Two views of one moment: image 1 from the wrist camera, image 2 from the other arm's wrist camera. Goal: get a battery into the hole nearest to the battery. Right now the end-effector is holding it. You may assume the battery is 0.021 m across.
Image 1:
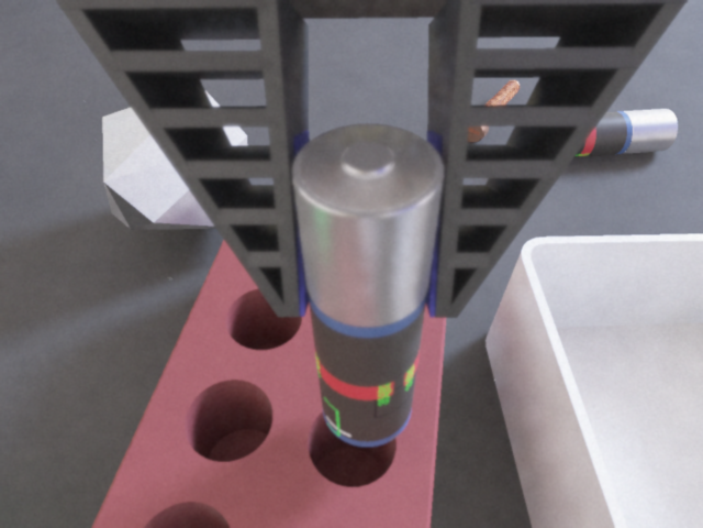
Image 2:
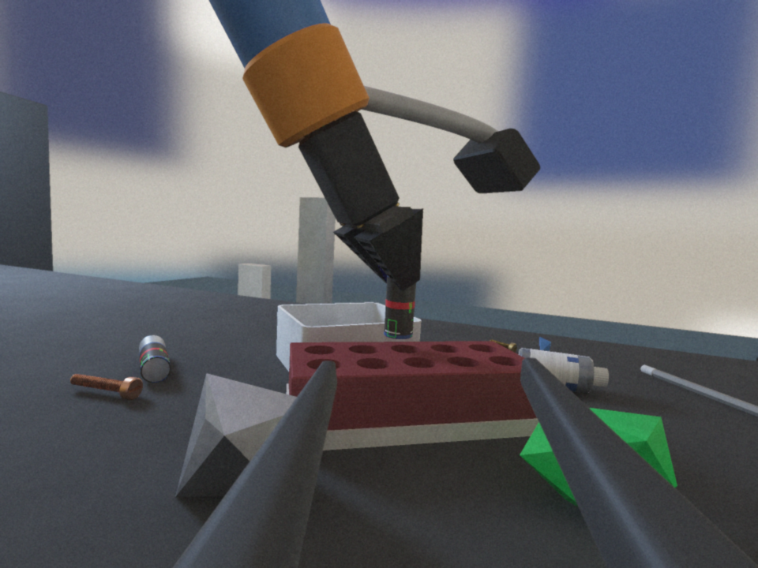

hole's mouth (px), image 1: (352, 441)
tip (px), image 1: (366, 404)
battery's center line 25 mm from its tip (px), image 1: (367, 344)
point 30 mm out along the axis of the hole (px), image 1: (357, 381)
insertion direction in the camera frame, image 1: [-0.03, 0.65, 0.76]
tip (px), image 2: (398, 335)
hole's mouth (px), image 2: (405, 348)
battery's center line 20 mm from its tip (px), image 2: (399, 308)
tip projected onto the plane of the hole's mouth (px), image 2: (397, 348)
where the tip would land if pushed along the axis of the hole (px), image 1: (364, 421)
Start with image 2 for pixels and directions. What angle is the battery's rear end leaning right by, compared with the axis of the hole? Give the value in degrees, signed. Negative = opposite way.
0
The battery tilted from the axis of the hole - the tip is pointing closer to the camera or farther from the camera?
farther
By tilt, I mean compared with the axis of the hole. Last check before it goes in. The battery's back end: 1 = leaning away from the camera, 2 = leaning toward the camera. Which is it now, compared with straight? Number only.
2
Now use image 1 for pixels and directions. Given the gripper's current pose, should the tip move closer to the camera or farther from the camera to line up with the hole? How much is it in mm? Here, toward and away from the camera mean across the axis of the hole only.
5.4 mm closer
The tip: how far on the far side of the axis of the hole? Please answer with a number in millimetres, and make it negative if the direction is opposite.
5.4
